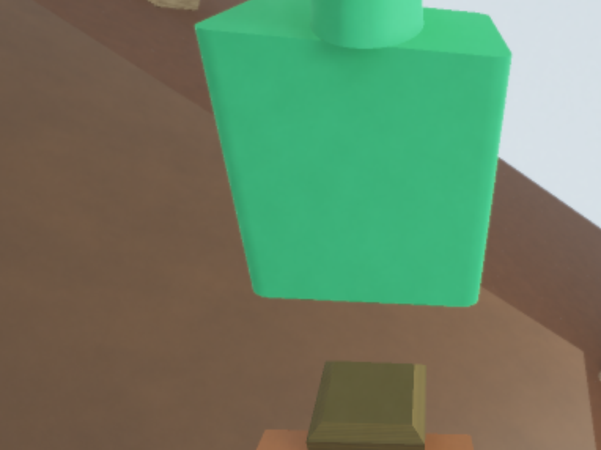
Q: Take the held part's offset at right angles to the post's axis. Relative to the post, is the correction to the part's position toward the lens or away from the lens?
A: Toward the lens

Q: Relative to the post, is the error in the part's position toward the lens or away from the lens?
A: Away from the lens

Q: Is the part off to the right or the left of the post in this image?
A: The right
